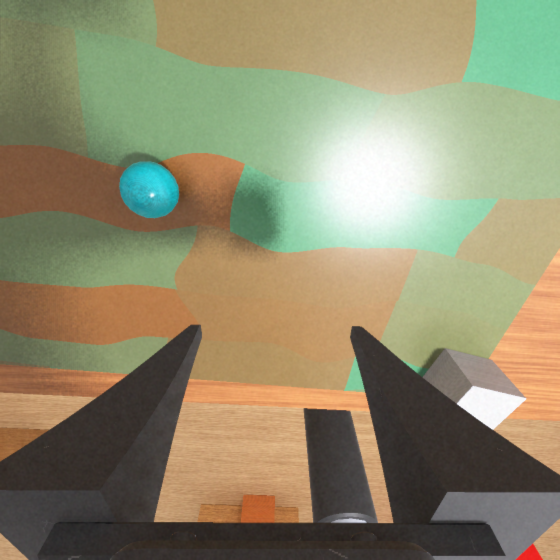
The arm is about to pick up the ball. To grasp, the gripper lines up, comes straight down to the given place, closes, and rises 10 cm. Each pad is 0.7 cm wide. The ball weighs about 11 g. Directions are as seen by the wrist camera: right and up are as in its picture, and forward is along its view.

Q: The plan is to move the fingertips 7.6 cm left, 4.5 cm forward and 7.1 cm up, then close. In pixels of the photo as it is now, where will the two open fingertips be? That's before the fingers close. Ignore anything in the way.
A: [97, 199] and [207, 201]

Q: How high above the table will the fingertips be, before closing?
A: 1.9 cm

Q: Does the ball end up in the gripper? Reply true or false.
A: true

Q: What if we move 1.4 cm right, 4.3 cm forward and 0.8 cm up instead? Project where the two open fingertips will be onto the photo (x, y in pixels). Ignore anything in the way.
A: [244, 304] and [355, 305]

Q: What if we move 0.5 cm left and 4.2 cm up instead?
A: [190, 236] and [340, 238]

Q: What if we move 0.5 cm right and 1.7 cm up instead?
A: [212, 292] and [361, 293]

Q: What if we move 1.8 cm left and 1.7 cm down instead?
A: [161, 366] and [310, 368]
